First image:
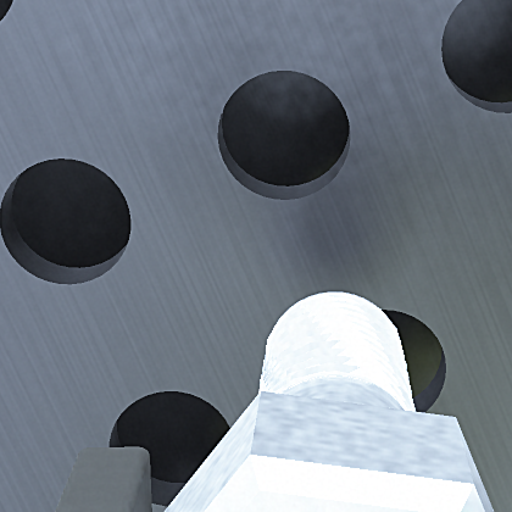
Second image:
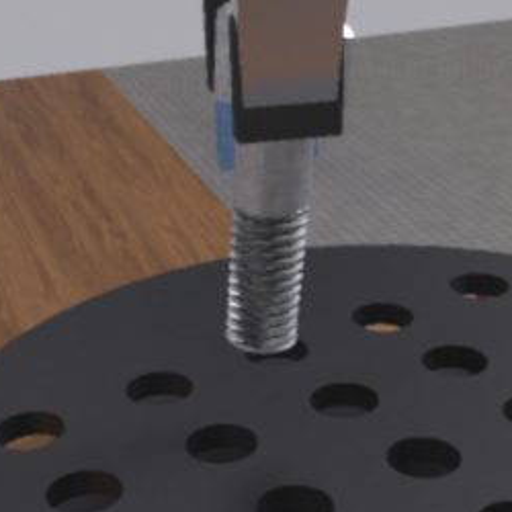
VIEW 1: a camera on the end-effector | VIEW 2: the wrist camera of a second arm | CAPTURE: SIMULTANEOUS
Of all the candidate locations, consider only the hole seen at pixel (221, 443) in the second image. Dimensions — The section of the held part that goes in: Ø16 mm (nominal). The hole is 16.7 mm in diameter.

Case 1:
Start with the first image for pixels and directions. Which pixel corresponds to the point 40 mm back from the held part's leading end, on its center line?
(334, 497)

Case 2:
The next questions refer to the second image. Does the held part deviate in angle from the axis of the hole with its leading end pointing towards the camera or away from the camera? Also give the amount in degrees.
Towards, 1.0°

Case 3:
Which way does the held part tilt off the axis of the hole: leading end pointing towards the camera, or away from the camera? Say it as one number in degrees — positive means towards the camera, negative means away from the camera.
1.0

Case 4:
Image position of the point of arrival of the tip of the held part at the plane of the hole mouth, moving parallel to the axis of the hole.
(263, 423)

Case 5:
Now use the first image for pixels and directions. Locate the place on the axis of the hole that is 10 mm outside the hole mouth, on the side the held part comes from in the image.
(386, 401)

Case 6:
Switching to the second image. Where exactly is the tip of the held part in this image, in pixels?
(260, 338)

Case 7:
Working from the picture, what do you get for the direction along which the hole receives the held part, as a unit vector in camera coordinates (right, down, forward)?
[0.02, 0.80, 0.60]

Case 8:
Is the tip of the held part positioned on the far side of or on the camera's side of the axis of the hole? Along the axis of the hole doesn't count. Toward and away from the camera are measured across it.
Far side

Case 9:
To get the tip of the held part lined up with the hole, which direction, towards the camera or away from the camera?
Towards

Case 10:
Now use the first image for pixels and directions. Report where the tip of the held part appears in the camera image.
(334, 356)

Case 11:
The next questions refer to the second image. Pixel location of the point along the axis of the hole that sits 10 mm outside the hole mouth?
(219, 404)

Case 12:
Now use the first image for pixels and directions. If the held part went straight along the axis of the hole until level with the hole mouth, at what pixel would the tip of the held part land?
(333, 292)

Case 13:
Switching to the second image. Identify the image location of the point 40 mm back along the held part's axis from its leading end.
(273, 157)

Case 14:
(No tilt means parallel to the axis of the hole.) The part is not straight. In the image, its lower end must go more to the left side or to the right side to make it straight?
right

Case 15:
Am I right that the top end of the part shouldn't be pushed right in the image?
Yes

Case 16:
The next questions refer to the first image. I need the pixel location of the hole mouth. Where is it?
(382, 369)

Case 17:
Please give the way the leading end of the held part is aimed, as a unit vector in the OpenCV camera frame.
[-0.02, -0.14, 0.99]

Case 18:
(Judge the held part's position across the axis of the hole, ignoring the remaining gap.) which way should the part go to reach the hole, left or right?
right

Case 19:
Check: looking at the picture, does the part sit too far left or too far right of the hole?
Too far left
